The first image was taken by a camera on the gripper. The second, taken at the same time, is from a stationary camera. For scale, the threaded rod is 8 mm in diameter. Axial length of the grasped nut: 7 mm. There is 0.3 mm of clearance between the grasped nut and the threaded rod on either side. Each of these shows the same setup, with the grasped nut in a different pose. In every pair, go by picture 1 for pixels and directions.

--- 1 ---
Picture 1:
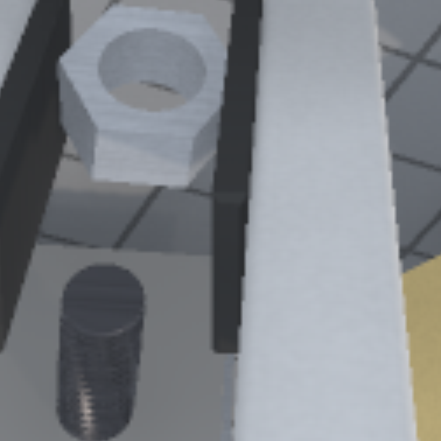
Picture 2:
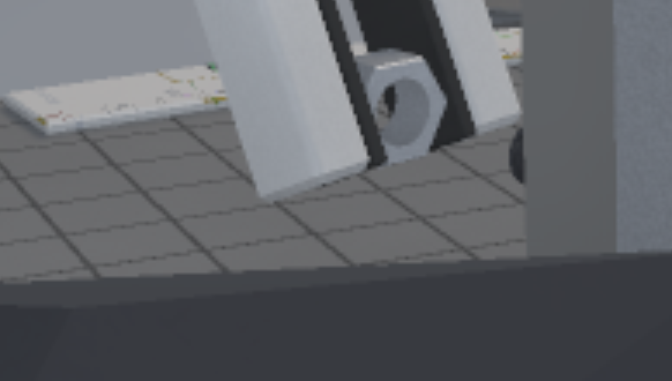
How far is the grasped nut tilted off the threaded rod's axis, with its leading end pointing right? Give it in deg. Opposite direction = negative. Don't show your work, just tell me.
-2
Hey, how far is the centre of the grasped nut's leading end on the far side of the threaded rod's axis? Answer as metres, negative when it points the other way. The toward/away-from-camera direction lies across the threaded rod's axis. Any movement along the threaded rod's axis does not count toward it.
0.000
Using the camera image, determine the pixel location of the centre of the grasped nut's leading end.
(145, 122)
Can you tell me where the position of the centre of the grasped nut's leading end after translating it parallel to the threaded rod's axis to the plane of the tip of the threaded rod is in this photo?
(129, 295)
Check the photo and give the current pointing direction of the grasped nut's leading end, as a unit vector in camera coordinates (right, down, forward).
[-0.17, 0.73, 0.66]

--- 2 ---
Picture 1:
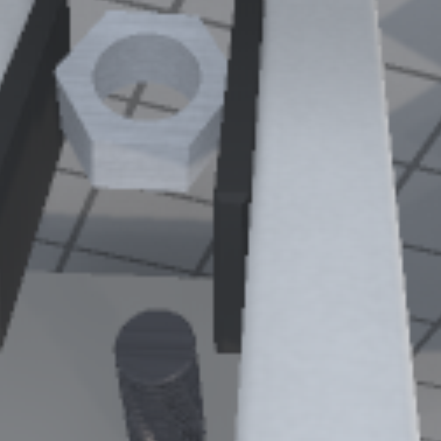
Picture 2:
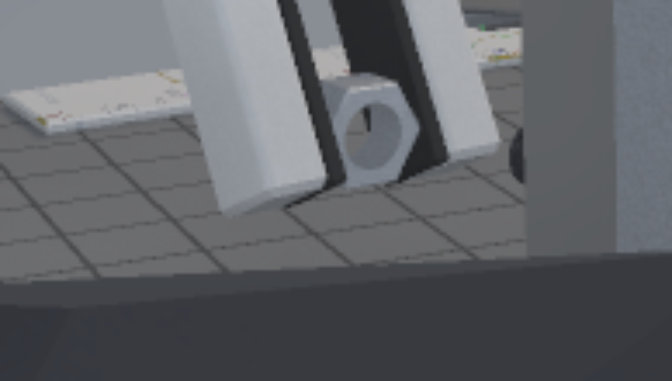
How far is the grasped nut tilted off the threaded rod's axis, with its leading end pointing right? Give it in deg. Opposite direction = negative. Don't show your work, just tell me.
-5
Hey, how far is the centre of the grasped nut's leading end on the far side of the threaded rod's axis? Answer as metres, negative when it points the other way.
0.004
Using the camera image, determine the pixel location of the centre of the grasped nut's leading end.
(146, 124)
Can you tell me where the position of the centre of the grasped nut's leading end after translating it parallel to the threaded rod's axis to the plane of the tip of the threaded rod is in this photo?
(168, 306)
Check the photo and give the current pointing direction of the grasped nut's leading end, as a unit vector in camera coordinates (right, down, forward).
[-0.11, 0.69, 0.72]

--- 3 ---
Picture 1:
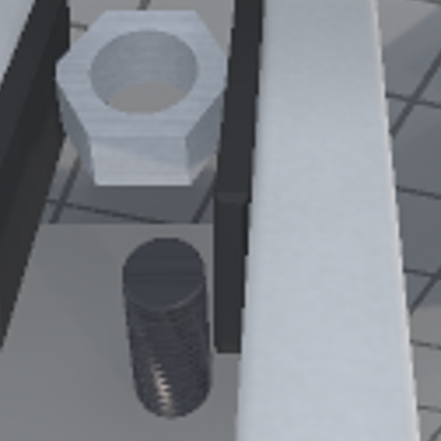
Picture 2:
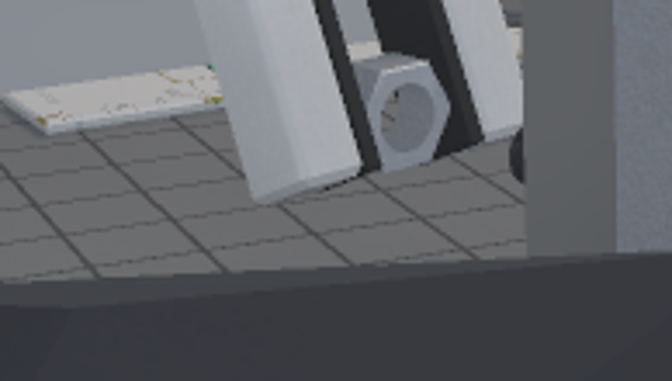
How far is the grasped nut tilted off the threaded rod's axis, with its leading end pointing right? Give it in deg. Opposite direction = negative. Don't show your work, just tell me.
0
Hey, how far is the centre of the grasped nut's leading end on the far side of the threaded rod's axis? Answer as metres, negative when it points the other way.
0.000
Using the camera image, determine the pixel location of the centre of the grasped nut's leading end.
(149, 123)
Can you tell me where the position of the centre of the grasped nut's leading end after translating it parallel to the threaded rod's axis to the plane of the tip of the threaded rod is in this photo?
(163, 271)
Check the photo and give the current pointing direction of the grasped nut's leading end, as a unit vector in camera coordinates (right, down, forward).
[-0.03, 0.73, 0.69]
